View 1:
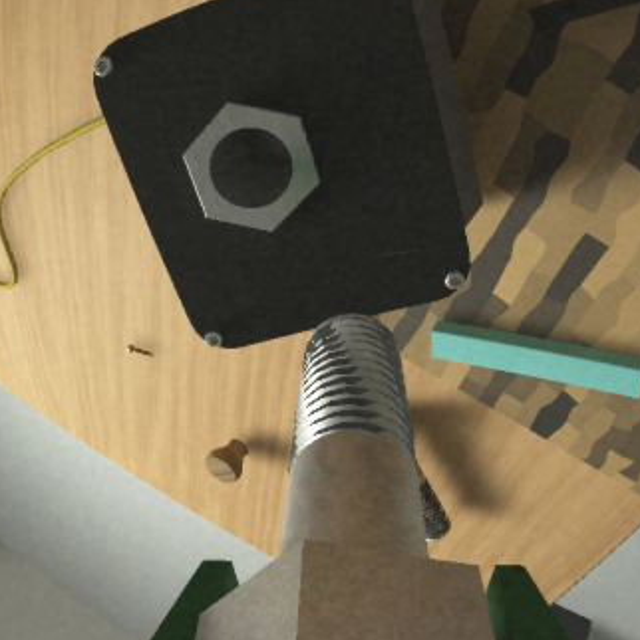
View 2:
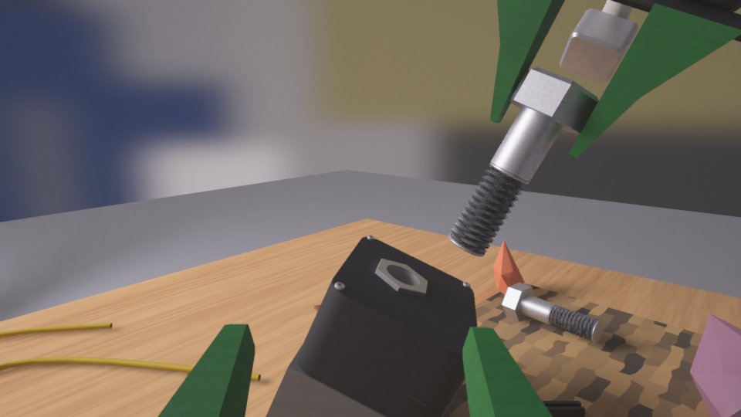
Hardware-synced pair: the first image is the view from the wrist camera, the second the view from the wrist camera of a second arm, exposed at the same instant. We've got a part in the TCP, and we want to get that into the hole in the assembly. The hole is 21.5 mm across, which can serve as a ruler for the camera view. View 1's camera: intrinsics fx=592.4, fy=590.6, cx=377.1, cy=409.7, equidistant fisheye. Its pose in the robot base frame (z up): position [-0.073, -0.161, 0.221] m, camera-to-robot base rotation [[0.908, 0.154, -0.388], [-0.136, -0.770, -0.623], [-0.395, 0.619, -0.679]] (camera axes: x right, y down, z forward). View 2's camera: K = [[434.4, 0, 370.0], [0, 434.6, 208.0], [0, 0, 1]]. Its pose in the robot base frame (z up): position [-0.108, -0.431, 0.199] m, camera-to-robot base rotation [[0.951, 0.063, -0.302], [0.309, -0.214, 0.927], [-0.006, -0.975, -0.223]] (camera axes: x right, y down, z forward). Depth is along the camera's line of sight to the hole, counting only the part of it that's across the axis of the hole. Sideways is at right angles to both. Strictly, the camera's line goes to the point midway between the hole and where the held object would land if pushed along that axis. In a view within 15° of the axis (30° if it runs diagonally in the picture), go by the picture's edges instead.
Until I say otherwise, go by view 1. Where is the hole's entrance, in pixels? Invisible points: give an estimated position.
[250, 168]
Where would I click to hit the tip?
[352, 354]
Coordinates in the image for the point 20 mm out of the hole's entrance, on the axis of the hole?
[233, 188]
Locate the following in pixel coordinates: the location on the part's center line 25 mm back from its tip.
[352, 424]
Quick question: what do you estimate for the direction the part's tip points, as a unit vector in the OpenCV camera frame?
[-0.04, -0.56, 0.83]
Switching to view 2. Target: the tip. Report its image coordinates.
[465, 246]
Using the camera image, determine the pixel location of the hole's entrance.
[403, 275]
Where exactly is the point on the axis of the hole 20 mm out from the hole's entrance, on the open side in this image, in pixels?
[417, 246]
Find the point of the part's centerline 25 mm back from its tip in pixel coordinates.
[492, 201]
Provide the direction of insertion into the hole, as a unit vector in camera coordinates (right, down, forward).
[-0.40, 0.87, 0.28]
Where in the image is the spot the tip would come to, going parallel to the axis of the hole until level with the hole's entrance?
[427, 316]
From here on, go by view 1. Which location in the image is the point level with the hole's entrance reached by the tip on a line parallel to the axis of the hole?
[357, 274]
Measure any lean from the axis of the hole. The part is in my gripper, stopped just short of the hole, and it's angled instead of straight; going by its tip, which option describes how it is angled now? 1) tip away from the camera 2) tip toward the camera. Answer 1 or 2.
1
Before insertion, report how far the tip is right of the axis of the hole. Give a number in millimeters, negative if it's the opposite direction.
35.5
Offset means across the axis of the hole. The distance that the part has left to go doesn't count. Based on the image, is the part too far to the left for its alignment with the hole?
No
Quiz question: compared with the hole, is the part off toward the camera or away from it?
Away from it
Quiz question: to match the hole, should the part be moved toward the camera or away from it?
Toward it
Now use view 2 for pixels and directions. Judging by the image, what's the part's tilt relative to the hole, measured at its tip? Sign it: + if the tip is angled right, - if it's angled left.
-2°
